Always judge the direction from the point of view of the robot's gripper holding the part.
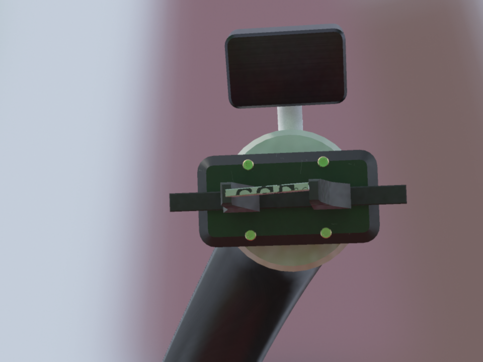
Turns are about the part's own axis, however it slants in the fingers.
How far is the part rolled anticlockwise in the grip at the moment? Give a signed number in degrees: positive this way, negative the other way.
-3
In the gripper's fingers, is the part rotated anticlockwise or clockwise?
Clockwise
